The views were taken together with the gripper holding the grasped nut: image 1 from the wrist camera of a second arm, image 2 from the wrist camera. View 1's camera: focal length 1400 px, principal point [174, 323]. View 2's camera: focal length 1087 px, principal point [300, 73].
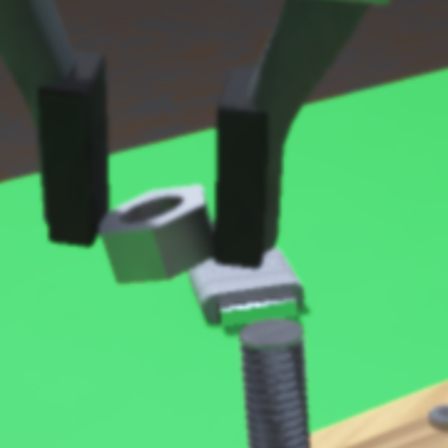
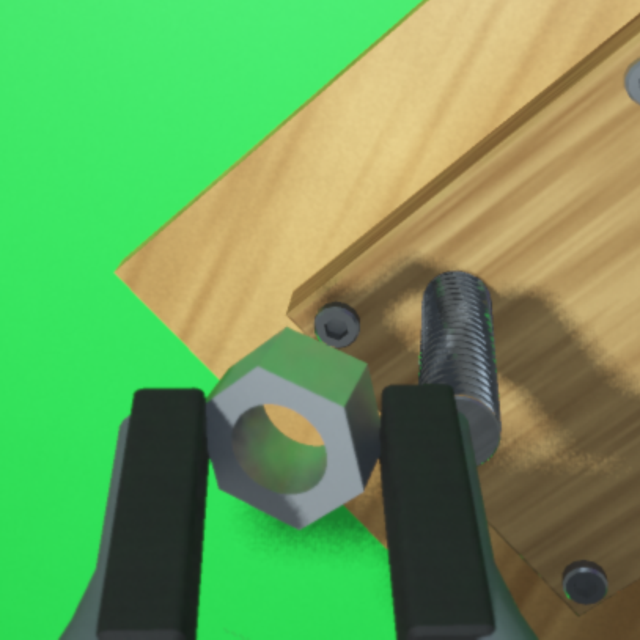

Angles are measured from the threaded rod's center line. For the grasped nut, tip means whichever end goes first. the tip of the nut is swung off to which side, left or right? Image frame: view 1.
right
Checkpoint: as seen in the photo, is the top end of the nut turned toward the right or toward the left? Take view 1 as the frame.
left
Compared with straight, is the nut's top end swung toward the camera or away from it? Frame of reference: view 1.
The top end is swung away from the camera.
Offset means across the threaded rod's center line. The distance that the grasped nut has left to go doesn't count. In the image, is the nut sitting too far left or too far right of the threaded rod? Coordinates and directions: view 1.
Left
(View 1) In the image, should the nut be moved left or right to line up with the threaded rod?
Right
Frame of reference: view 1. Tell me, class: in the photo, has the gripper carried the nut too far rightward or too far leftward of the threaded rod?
It has carried it too far leftward.
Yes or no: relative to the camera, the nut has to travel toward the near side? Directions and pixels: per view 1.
Yes
